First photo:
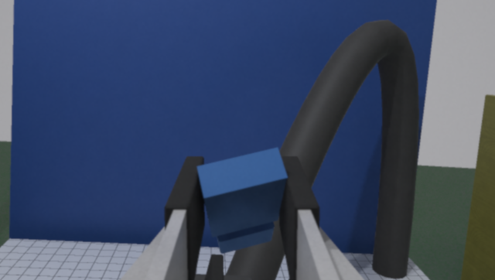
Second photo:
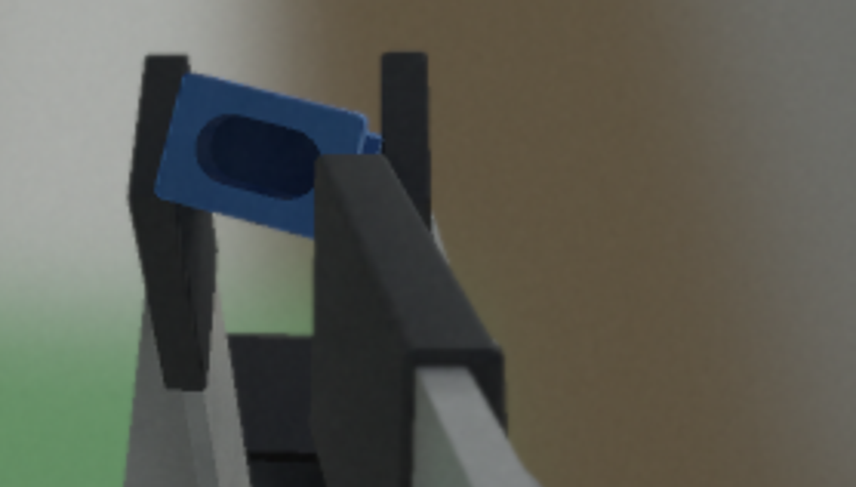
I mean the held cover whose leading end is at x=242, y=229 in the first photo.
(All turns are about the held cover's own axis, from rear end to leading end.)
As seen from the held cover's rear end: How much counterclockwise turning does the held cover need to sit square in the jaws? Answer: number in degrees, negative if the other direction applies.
-14
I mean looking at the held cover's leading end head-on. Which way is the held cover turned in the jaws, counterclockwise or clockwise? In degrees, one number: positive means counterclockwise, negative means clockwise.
-14
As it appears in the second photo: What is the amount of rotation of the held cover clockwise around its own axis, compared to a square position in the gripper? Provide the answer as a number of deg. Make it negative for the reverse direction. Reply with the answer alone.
14
